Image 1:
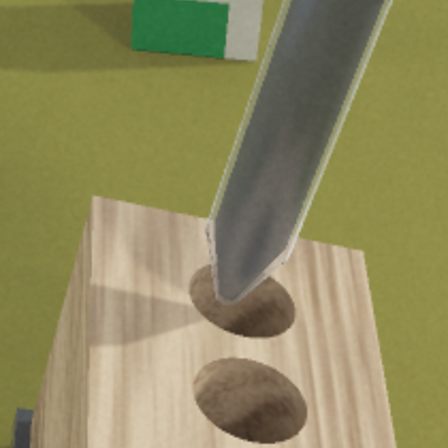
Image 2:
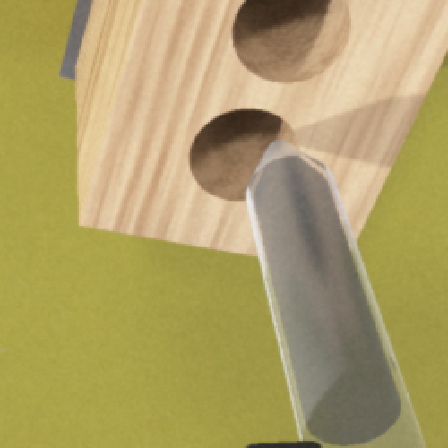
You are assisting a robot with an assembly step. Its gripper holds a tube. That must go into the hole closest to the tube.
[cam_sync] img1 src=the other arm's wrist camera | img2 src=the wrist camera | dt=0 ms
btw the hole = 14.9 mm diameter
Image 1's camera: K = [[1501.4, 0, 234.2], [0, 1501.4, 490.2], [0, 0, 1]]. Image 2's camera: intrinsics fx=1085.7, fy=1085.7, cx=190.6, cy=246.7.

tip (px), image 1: (226, 298)
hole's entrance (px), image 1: (242, 299)
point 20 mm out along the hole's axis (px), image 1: (288, 179)
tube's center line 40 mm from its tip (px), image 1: (326, 31)
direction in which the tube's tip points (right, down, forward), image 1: [-0.28, 0.66, 0.70]
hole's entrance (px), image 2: (244, 156)
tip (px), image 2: (278, 148)
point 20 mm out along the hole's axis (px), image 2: (265, 248)
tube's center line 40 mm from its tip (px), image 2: (338, 362)
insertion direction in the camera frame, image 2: [-0.09, -0.62, 0.78]
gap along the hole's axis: 3 mm
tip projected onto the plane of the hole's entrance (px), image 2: (275, 138)
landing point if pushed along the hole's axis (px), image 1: (220, 313)
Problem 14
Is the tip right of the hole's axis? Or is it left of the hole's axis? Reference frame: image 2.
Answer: right
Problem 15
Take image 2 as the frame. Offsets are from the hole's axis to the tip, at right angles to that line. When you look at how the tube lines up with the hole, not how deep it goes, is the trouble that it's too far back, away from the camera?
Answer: No
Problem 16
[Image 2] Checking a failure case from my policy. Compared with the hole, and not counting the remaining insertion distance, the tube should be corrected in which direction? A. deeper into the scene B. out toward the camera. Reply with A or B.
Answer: A
